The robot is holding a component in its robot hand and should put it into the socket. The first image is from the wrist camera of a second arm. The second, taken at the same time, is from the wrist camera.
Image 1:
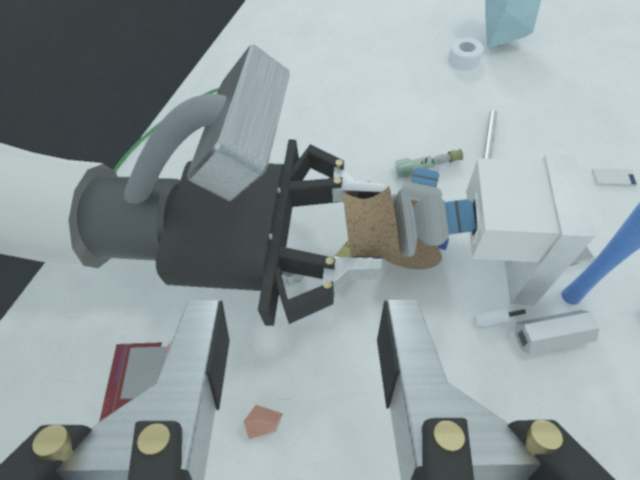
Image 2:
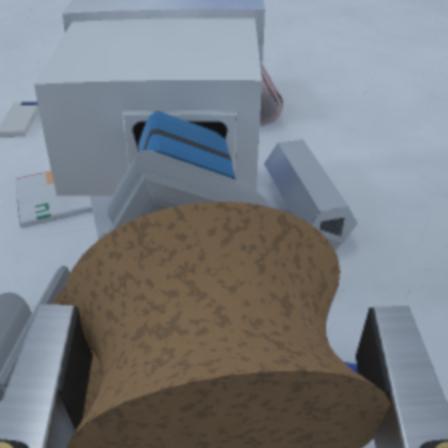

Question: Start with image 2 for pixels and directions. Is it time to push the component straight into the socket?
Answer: No. Tilt the component's rear end 10° to the left and 4° toward the viewer, pivoting on its tip. Turn it 30° anticlockwise, as seen from its rear end. Move the component 3.4 mm away from the viewer. Then guide it straight in.
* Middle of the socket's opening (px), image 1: [473, 218]
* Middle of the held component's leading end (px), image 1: [472, 215]
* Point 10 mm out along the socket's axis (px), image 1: [457, 217]
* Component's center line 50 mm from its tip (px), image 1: [389, 226]
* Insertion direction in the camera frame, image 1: [0.99, 0.05, -0.10]
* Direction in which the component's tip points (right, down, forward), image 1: [0.99, -0.13, -0.09]
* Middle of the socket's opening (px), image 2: [180, 144]
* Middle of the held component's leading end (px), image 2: [178, 136]
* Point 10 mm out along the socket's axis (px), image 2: [177, 169]
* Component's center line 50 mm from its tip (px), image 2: [207, 312]
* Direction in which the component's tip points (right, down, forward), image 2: [-0.18, -0.72, 0.67]
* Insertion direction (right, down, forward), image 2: [-0.02, -0.67, 0.74]
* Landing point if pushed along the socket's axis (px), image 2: [179, 132]
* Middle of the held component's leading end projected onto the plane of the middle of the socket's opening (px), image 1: [475, 215]
